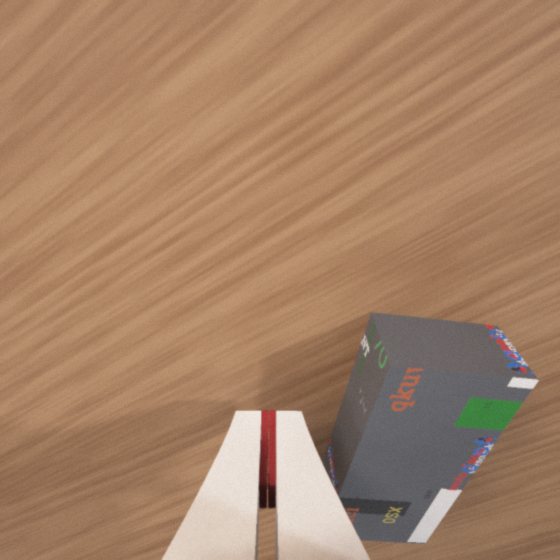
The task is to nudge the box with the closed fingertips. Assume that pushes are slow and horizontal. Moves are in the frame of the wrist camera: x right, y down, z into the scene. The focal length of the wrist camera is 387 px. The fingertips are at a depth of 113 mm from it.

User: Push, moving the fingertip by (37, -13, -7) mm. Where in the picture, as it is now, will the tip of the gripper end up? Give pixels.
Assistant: (403, 385)

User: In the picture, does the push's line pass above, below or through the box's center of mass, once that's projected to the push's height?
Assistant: Above it

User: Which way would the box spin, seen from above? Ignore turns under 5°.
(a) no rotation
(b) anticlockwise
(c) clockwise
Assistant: c

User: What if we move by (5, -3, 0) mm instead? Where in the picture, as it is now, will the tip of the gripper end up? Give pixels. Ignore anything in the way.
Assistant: (284, 412)

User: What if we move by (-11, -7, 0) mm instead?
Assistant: (229, 396)
